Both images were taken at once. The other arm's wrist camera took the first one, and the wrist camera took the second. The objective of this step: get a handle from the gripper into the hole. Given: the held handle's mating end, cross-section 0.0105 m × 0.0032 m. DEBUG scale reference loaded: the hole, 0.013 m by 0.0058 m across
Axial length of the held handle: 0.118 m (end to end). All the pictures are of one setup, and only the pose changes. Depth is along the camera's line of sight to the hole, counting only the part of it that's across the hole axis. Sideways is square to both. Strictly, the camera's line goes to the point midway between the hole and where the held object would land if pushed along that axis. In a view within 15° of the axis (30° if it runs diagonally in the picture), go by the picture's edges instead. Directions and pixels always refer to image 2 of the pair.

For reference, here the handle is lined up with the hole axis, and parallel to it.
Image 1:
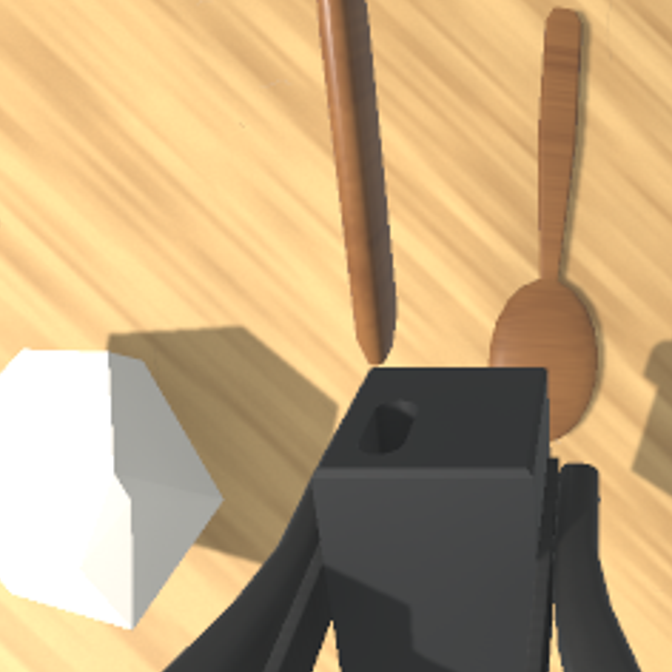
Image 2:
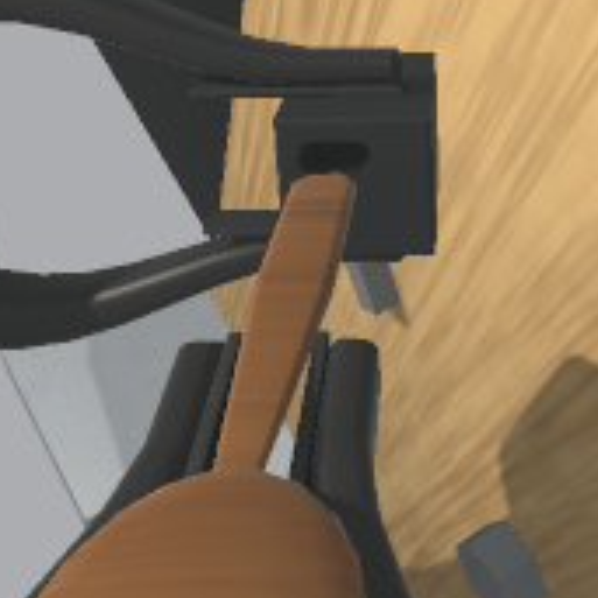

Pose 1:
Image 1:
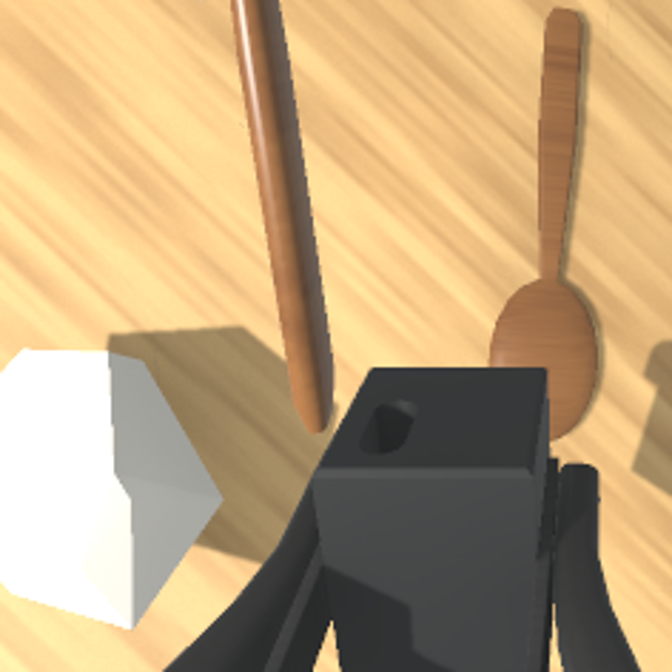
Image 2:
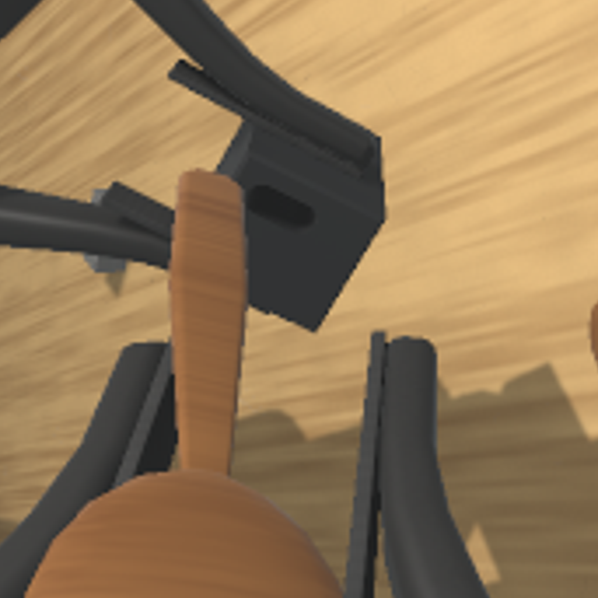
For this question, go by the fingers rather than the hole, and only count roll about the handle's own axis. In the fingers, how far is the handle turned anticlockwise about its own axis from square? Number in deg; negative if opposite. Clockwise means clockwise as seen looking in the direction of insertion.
-23

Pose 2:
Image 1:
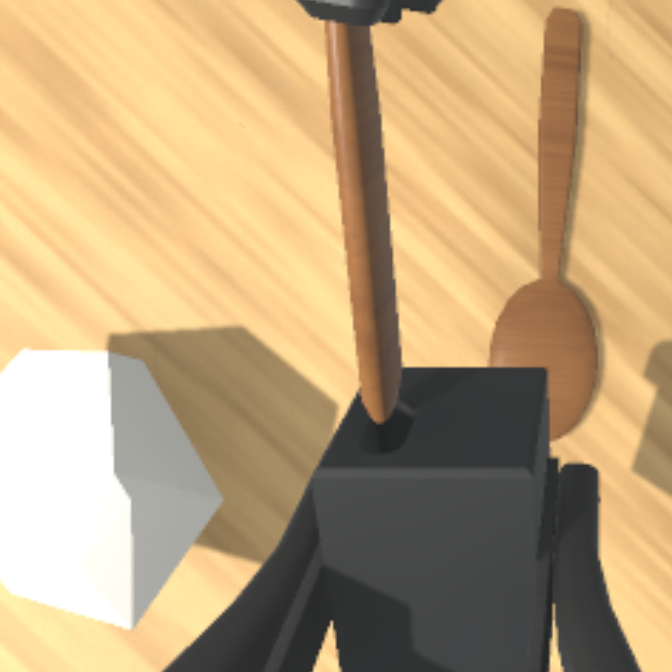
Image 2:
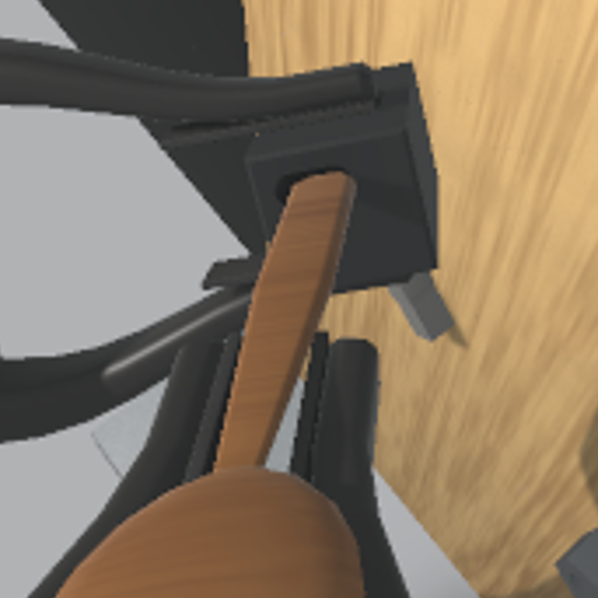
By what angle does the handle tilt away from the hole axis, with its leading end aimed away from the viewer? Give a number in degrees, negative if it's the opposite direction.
-1
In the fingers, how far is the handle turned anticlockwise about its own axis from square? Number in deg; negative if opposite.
8

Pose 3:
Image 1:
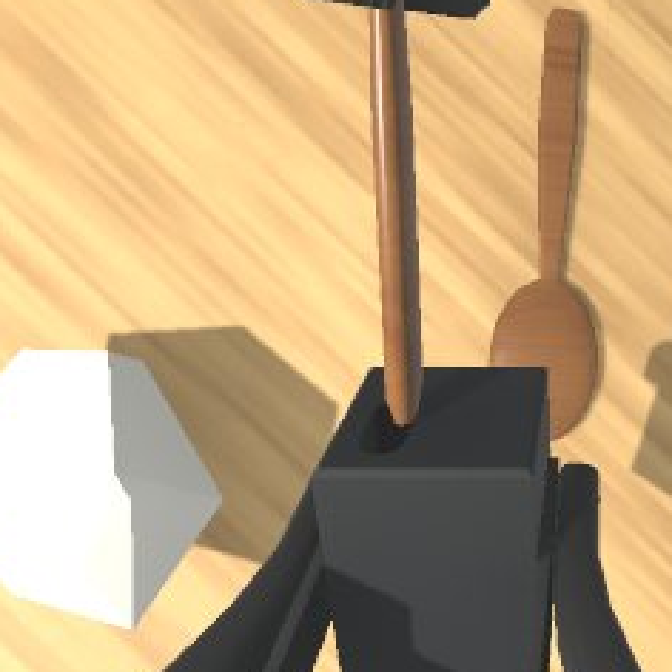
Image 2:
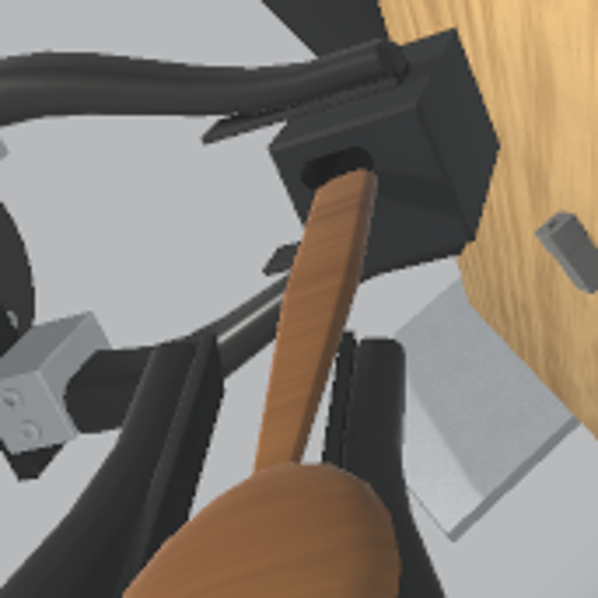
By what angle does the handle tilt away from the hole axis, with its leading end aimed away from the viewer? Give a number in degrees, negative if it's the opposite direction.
6
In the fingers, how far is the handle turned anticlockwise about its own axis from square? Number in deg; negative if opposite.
20
